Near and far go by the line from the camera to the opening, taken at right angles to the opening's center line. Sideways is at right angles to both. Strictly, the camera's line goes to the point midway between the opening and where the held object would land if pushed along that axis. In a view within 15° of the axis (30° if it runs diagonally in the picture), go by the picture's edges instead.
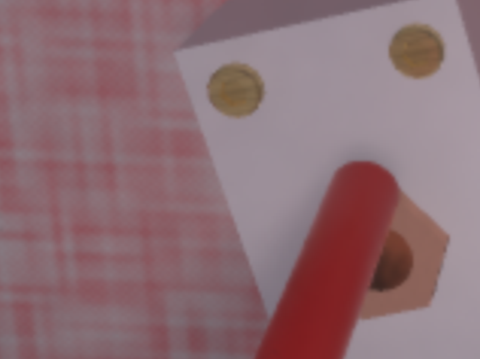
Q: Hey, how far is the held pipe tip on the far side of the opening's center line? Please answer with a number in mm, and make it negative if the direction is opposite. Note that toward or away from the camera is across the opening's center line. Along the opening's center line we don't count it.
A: -7.5
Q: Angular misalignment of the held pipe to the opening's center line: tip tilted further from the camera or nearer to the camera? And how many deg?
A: 5° nearer
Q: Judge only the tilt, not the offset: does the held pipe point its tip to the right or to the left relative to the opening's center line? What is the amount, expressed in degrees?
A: 4° left
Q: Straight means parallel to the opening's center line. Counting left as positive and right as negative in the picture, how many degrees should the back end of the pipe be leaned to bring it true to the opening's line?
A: 4°
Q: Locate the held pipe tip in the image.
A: (364,191)
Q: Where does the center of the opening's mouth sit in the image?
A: (377,258)
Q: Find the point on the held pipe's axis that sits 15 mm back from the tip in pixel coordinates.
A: (337,261)
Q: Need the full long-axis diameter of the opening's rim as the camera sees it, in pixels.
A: 73
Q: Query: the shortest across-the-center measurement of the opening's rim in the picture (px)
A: 64
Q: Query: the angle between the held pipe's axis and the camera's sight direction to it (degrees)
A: 30
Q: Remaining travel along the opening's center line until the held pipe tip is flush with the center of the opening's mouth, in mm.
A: 1.8 mm
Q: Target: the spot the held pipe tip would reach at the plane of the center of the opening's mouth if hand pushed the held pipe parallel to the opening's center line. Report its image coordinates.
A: (368,185)
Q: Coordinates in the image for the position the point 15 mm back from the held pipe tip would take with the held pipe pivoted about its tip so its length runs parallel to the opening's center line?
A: (334,246)
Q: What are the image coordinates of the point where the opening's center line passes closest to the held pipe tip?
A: (373,265)
